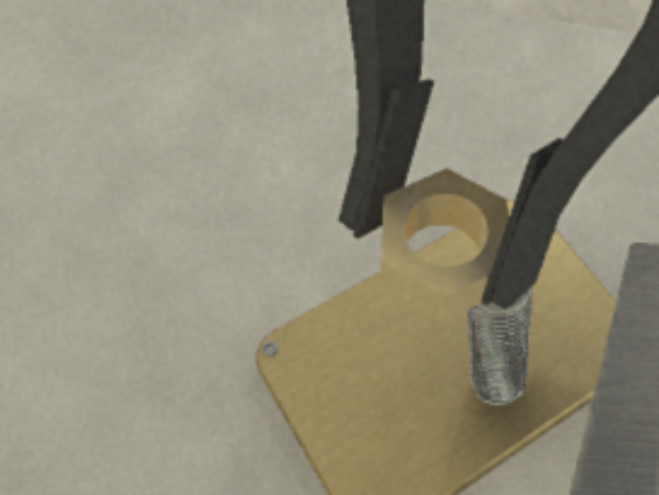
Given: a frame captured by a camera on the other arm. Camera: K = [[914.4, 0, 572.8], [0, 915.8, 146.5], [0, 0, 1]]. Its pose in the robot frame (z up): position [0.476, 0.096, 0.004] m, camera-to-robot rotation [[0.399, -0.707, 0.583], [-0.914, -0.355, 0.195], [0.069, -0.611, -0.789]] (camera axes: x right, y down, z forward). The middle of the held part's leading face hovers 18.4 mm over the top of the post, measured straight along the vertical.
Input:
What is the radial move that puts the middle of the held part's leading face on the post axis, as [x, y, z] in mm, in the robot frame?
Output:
[9.4, -9.3, 0.0]

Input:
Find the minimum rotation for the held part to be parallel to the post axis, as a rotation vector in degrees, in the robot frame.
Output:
[-8, 0, 0]

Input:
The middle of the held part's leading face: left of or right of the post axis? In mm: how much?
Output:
13 mm left

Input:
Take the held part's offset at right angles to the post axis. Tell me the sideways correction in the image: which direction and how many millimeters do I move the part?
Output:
Right, 13 mm

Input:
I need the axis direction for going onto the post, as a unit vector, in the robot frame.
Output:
[0.00, 0.00, -1.00]

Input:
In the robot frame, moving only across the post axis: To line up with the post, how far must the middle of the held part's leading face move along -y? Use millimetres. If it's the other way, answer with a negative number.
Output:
9

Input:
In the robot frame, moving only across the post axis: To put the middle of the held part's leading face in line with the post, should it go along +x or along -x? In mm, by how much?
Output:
9 mm +x

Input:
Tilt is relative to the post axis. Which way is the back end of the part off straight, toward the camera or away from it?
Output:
Toward the camera, by 4°.

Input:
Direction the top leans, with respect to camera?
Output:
Toward the camera.

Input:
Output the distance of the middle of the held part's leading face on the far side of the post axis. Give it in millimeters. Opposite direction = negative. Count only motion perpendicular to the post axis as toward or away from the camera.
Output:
-4

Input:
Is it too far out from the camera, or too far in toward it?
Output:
Too far in toward the camera, 4 mm.

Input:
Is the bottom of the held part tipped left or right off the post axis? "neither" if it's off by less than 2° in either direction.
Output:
left
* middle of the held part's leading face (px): (441, 259)
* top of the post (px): (499, 283)
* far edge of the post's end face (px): (498, 257)
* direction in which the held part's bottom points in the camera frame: [-0.19, 0.55, 0.81]
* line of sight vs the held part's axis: 27°
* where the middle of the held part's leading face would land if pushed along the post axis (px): (445, 300)
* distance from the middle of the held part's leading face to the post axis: 13 mm
